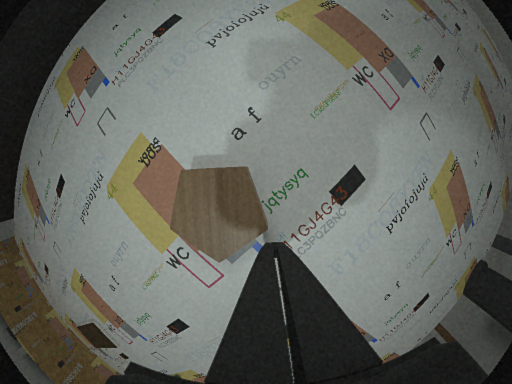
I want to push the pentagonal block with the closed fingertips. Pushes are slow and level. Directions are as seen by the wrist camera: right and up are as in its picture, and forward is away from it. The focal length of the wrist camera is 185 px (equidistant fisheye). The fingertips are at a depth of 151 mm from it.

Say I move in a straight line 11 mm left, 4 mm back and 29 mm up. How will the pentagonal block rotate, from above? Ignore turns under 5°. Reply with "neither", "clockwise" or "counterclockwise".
counterclockwise

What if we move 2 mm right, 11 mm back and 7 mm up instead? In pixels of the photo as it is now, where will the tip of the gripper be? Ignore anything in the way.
[278, 241]
